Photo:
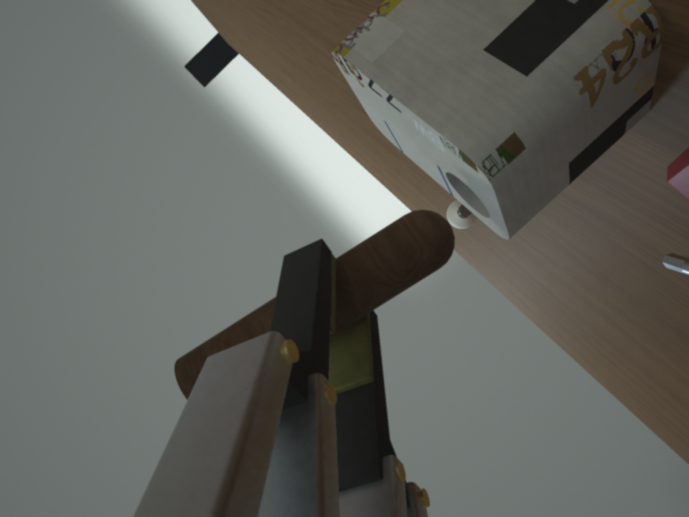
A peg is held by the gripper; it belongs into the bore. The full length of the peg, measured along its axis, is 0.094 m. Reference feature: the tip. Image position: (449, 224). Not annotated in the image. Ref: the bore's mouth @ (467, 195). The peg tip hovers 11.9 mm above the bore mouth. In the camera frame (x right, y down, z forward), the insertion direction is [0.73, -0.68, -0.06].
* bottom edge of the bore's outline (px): (489, 217)
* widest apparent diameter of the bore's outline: 62 px
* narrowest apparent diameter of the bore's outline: 12 px
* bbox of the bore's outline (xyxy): [445, 172, 489, 217]
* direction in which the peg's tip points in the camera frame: [0.84, -0.54, -0.07]
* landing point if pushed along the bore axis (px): (478, 197)
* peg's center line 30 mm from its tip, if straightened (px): (376, 291)
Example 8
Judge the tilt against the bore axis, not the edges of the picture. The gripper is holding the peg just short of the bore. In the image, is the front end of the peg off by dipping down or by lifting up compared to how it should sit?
down
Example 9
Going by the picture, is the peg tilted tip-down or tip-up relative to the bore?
tip-down
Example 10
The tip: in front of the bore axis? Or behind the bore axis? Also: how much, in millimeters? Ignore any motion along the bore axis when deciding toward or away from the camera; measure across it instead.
in front, 9 mm
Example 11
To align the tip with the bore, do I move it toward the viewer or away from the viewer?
away
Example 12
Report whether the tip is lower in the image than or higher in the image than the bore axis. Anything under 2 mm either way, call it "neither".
lower
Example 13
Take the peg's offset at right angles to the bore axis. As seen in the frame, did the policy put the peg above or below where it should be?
Below
